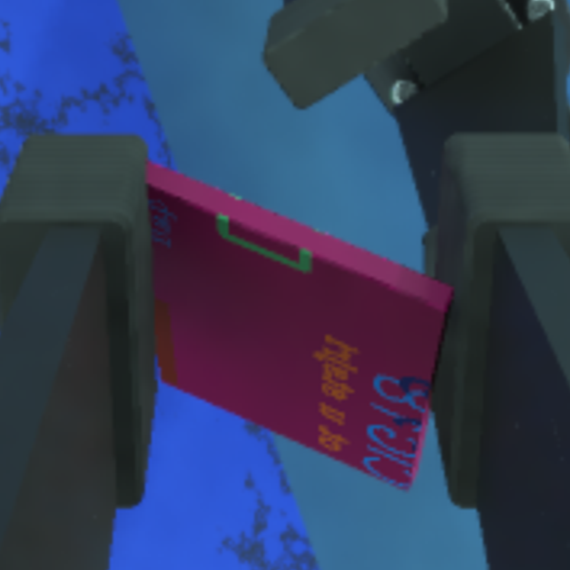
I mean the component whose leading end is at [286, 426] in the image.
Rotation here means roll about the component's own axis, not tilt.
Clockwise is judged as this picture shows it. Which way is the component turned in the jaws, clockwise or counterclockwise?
clockwise
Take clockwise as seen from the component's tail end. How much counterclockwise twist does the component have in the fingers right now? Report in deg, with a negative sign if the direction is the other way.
-26
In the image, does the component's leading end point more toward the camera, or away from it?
away
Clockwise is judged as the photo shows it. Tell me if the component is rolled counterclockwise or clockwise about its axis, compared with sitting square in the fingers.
clockwise
